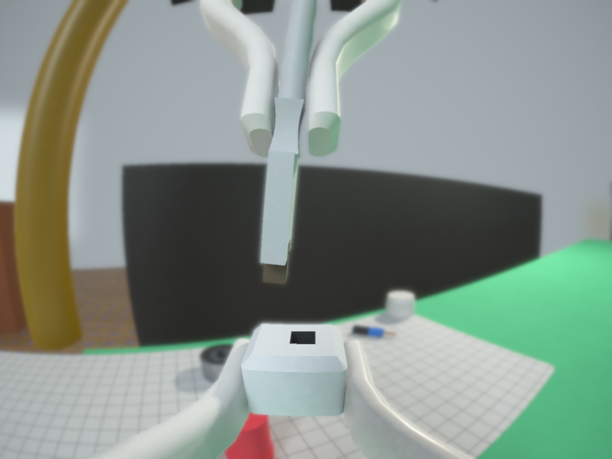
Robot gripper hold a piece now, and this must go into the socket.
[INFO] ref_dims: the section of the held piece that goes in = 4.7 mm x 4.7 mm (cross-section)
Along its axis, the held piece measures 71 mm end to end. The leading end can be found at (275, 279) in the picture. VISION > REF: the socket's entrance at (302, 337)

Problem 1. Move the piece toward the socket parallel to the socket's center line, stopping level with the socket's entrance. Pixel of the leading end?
(278, 336)
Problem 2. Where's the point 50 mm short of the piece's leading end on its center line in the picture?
(298, 45)
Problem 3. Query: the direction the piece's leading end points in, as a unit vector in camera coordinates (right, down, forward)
[-0.10, 0.98, 0.18]
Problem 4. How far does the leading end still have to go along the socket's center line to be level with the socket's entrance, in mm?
14.2 mm
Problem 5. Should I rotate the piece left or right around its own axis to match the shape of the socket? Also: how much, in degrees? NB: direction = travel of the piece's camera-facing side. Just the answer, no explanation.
0°
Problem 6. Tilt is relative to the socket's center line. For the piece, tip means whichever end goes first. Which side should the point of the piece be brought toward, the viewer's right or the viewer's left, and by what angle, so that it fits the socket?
The viewer's right, 6°
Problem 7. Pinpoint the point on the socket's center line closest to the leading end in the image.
(302, 279)
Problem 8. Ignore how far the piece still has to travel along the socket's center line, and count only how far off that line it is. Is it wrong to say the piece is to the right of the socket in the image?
Yes
